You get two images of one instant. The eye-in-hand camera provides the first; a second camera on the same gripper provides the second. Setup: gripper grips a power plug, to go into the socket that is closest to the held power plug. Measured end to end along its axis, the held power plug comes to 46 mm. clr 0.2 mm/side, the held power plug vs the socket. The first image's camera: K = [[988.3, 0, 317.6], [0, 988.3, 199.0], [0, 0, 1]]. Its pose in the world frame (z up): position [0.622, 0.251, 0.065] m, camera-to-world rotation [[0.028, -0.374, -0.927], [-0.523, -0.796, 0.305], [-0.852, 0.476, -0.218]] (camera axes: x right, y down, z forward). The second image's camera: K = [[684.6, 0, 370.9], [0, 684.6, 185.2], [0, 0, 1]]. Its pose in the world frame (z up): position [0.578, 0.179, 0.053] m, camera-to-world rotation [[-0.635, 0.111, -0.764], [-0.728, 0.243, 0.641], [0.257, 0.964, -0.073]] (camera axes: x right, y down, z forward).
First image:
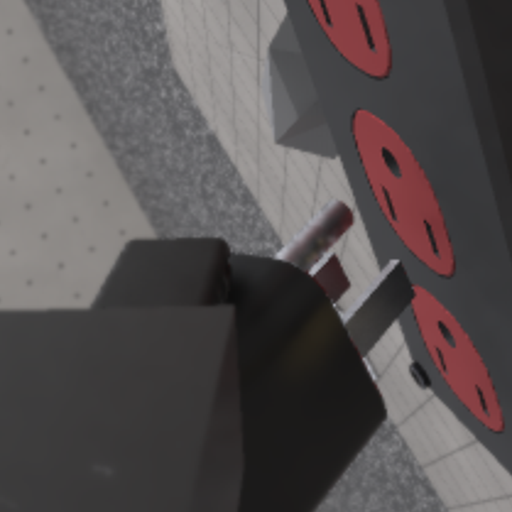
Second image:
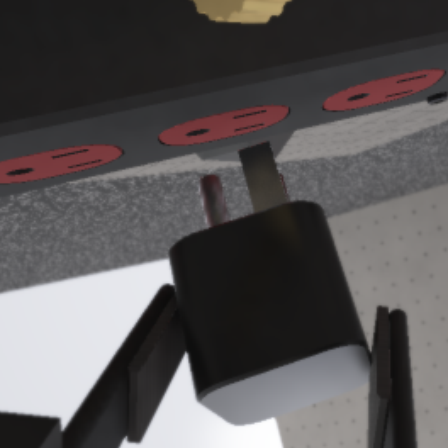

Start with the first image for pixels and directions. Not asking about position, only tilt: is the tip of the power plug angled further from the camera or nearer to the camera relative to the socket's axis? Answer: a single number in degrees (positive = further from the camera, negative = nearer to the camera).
+21
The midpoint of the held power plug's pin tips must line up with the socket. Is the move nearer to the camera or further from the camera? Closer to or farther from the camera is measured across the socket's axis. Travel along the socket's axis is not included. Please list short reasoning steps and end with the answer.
The first image: tip at (358, 243), socket at (401, 194)
The second image: tip at (236, 170), socket at (225, 126)
Let g be the gap along the axis, d the offset away from the first image's camera, and s the offset downward in the first image
s ≈ 3.1 mm
In the first image it looks 8.8 mm out along the axis: 0.96 g + 0.29 d = 8.8
In the second image it looks 0.0 mm across the axis (right is positive): 0.57 d + 0.82 s = 0.0
Solving: g = 10.5 mm, d = -4.5 mm
=> further
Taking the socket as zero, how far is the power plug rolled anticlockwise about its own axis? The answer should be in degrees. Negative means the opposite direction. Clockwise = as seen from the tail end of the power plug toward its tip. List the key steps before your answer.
Across its tip, its midline runs from (335, 197) to (380, 287)
Matched to the socket, that would run from (342, 198) to (374, 286)
So it's rolled about 8° anticlockwise
=> +8
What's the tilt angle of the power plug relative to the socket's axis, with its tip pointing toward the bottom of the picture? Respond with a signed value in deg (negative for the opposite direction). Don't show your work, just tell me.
-15
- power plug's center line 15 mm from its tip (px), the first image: (294, 313)
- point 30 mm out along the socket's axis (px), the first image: (226, 294)
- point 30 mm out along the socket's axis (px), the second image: (260, 264)
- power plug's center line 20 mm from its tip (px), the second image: (259, 257)
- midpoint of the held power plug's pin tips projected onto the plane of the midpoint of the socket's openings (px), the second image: (224, 121)
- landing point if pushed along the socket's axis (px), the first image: (419, 208)
